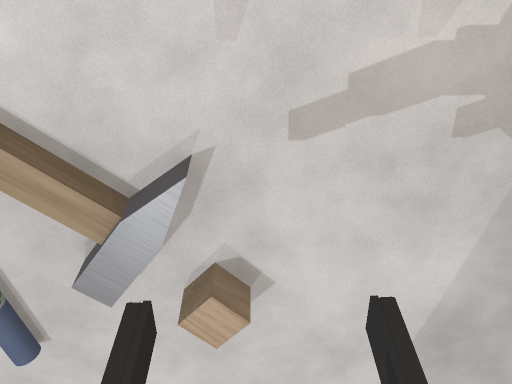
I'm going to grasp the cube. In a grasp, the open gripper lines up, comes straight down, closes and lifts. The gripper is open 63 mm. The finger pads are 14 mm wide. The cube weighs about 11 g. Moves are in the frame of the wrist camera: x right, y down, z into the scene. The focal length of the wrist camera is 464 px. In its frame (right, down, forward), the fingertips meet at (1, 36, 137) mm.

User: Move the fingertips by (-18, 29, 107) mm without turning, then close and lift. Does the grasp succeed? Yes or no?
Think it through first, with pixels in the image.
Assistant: Open fingertips: (164, 317) and (283, 315)
Their height above the table: 20 mm
Way in: clear.
The fingers overlap it by 7 mm from their tips.
Width at the pads: 37 mm
Once gripped, the pads press on it head-on.
Weight: about 11 g
Center of mass: (215, 305), 2 mm horizontally from the middle of where it's gripped
The pads can hold that.
Answer: Yes

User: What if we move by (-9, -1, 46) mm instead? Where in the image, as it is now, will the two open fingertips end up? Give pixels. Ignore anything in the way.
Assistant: (157, 283) and (317, 279)

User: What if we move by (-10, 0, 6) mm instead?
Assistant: (124, 311) and (329, 306)

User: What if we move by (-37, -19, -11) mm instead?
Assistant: (8, 256) and (240, 251)

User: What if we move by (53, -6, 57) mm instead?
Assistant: (311, 266) and (461, 262)

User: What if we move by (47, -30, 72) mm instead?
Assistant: (294, 206) and (433, 203)

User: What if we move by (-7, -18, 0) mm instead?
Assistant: (130, 254) and (343, 250)

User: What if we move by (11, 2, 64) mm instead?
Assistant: (211, 281) and (356, 278)
